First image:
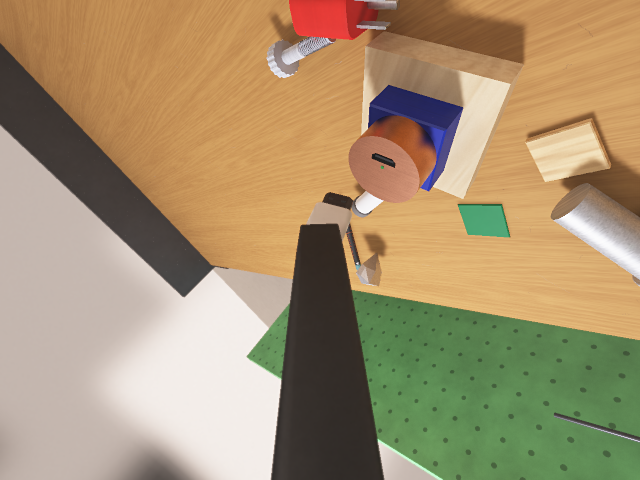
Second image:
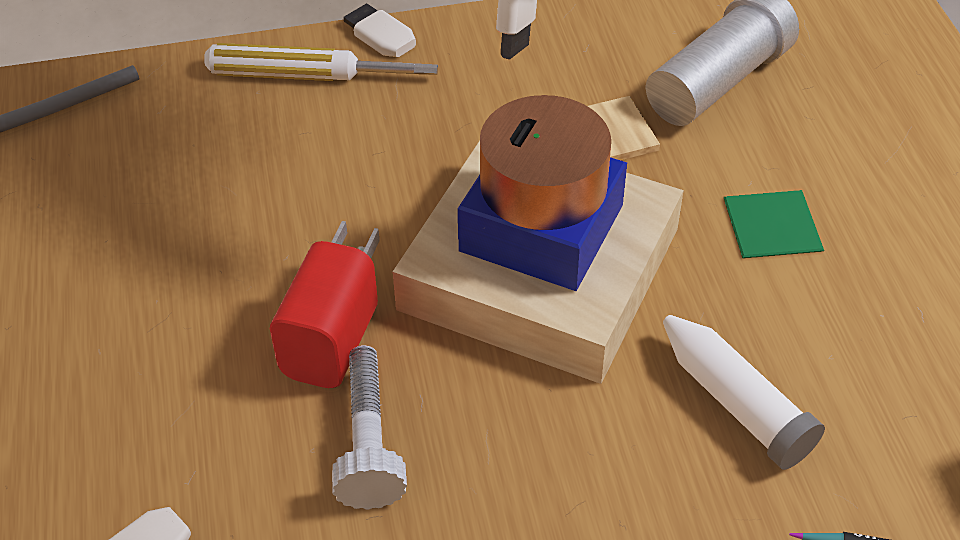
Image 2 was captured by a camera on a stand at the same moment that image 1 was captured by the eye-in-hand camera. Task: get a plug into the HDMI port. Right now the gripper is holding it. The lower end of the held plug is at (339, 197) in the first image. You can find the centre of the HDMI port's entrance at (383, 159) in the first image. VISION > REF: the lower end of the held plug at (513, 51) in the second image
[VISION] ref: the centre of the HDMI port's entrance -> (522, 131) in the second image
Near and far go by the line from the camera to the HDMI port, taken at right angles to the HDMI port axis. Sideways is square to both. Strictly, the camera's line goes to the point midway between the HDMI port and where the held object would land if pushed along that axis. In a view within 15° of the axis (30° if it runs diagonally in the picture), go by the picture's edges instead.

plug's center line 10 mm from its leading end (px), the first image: (333, 211)
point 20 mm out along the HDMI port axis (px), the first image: (364, 181)
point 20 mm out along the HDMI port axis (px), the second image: (523, 87)
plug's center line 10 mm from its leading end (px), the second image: (515, 21)
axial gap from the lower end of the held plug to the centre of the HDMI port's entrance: 37.6 mm
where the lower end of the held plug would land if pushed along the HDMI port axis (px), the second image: (512, 136)
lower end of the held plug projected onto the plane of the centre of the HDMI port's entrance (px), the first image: (377, 154)

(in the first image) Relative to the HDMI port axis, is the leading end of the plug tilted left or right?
left

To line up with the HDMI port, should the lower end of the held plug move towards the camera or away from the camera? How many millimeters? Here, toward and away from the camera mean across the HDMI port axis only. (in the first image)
0.3 mm away

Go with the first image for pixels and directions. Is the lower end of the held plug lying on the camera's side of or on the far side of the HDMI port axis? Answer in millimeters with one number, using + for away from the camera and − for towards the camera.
-0.3

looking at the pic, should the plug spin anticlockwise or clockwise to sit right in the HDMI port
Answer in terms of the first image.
anticlockwise

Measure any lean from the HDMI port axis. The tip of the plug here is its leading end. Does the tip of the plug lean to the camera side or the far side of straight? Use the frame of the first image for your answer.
It leans to the far side, by 9.7°.

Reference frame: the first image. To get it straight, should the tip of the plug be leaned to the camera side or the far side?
Lean it 9.7° to the camera side.

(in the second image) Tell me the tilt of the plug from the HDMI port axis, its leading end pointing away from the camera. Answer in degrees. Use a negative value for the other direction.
-16.1

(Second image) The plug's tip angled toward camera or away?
toward

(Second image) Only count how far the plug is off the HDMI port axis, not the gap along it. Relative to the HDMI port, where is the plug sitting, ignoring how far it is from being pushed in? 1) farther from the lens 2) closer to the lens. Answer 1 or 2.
2
